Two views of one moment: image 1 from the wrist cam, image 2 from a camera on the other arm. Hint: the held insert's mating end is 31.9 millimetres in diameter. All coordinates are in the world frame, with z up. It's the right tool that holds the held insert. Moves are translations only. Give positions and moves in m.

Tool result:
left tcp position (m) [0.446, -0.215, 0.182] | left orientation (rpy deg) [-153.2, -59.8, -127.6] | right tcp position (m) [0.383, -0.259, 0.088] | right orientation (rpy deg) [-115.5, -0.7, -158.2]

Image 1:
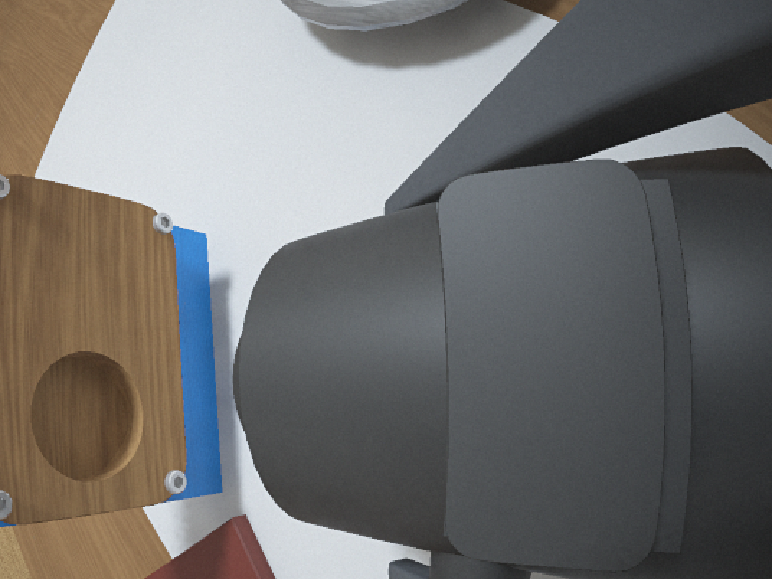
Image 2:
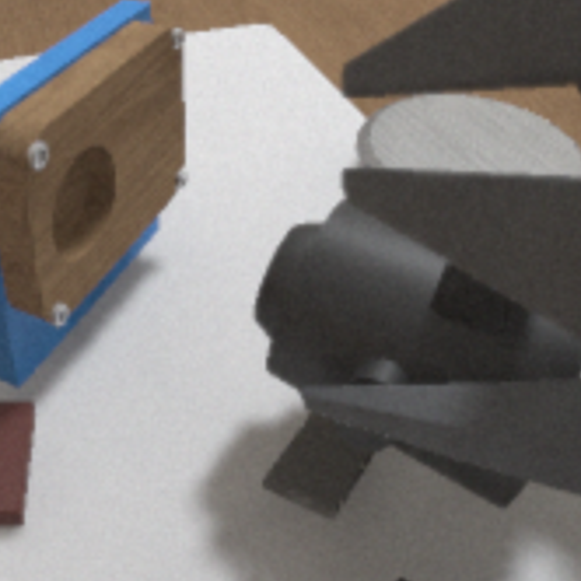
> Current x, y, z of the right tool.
[0.383, -0.259, 0.088]

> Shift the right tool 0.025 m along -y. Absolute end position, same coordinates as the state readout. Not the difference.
[0.383, -0.284, 0.088]
